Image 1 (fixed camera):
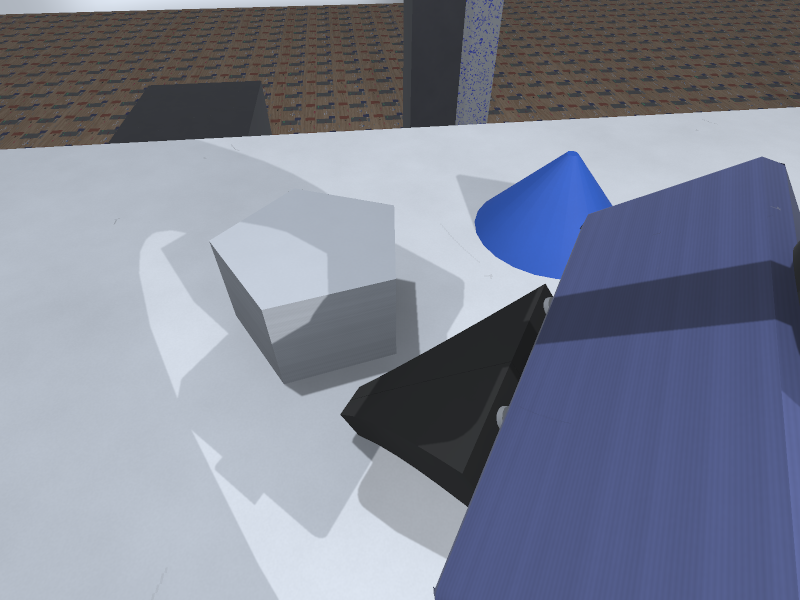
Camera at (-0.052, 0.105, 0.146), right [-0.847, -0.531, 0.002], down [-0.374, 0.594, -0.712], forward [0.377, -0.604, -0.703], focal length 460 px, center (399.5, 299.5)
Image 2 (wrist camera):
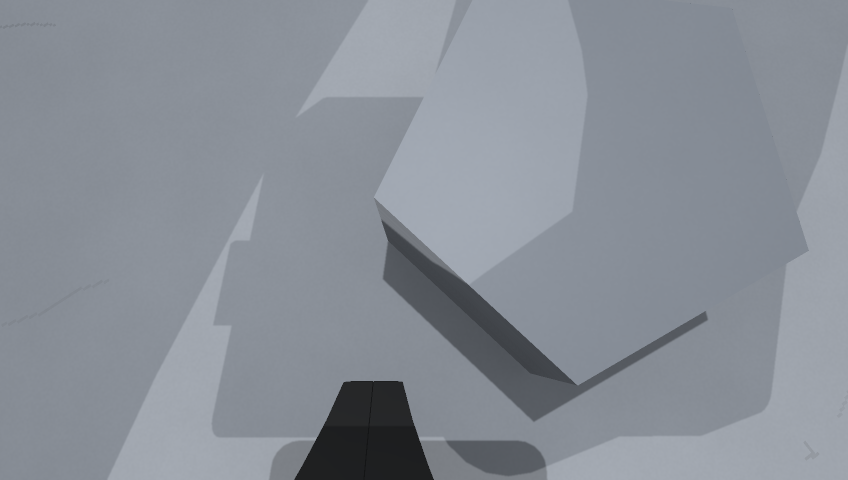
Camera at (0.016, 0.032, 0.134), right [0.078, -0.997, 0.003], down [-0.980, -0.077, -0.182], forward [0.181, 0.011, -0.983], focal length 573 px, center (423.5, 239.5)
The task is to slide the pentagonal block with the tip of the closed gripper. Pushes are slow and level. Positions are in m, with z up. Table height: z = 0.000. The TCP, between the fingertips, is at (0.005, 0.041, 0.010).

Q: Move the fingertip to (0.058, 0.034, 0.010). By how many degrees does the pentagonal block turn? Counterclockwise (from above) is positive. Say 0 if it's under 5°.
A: -26
